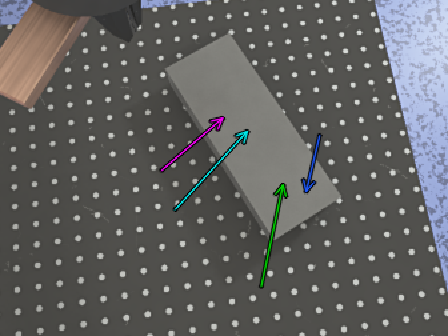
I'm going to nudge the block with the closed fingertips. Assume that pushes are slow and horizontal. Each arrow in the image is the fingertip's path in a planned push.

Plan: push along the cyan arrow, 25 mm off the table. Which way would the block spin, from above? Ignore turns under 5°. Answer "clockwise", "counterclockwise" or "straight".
straight
